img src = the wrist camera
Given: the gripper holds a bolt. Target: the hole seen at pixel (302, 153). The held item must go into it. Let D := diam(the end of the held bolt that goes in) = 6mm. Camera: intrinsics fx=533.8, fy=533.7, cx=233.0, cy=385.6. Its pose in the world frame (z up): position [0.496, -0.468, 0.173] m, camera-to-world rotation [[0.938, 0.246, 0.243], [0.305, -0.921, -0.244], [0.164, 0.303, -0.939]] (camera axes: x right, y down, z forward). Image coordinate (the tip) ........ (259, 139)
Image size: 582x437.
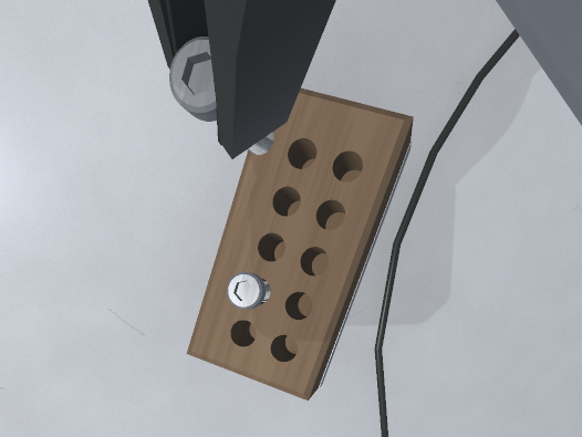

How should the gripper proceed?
Shift the bolt 2.2 mm to the right and 6.3 mm toward the top of the picture. Then push it straight in.

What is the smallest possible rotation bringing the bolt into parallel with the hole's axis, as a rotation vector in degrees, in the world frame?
[-1, -1, -1]

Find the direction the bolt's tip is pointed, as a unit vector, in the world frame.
[0.43, 0.03, -0.90]

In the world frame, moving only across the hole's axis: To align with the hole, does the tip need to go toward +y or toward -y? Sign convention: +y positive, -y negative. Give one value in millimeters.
6.6

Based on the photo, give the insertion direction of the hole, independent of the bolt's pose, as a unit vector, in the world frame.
[0.46, 0.00, -0.89]
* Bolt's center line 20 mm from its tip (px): (232, 108)
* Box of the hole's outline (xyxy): [287, 138, 316, 168]
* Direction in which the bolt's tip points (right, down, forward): [0.27, -0.19, 0.94]
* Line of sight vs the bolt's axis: 19°
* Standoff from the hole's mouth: 37.7 mm
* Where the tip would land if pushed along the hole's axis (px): (293, 179)
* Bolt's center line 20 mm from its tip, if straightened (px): (230, 104)
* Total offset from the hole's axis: 6.6 mm
